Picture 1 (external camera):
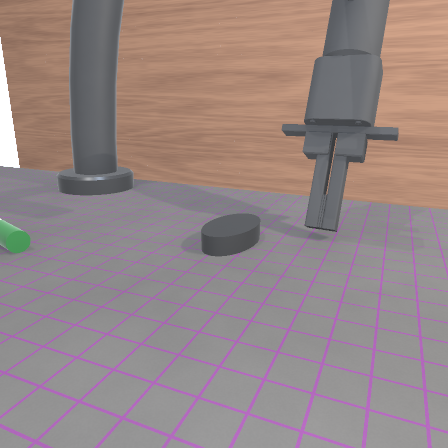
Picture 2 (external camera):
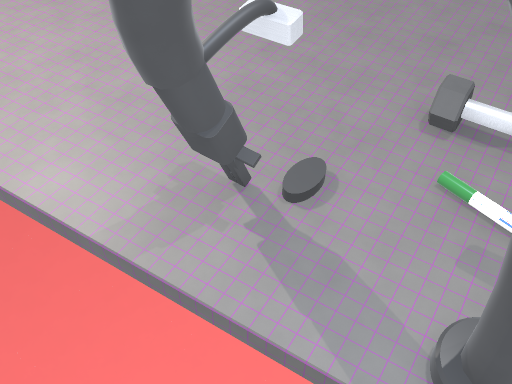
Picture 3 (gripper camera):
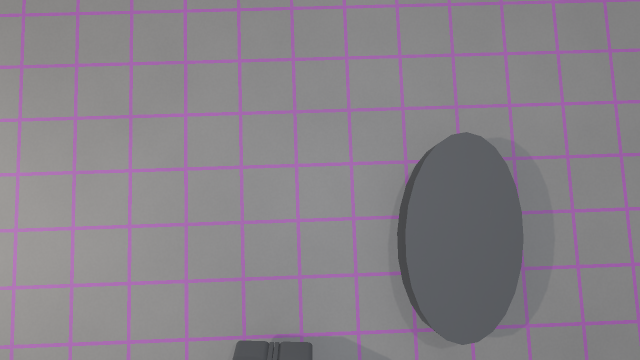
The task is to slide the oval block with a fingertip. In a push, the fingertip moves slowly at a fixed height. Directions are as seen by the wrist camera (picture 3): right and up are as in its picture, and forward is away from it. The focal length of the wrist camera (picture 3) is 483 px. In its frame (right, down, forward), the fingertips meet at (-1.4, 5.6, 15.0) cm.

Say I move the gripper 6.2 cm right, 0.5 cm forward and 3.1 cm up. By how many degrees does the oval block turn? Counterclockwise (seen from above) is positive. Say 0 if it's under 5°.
33
